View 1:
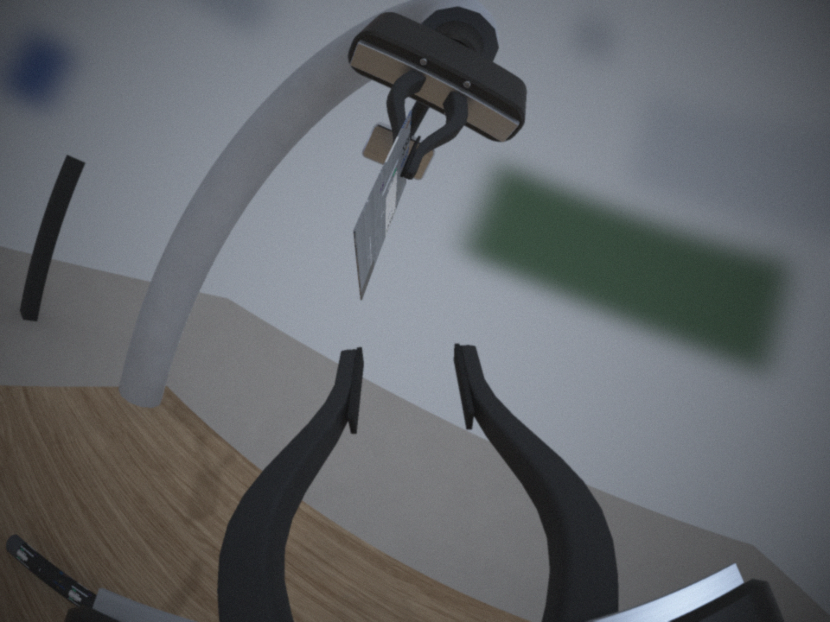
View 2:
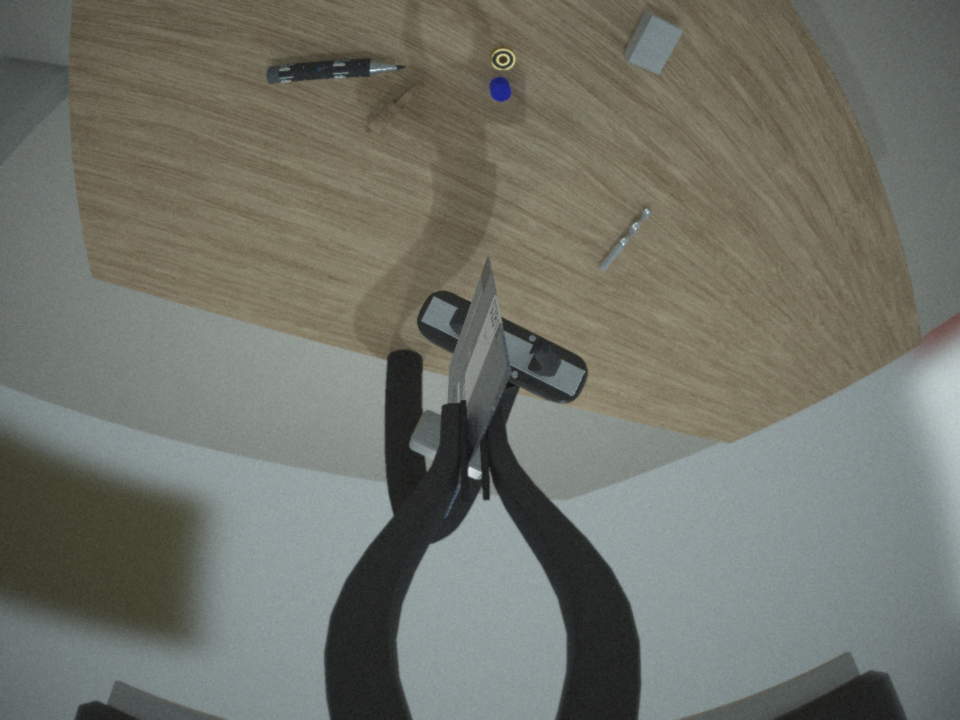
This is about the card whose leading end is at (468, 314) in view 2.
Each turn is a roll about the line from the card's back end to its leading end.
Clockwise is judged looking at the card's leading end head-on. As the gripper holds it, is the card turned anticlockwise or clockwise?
Anticlockwise
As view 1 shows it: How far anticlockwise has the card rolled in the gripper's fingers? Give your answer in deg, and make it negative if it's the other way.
+20
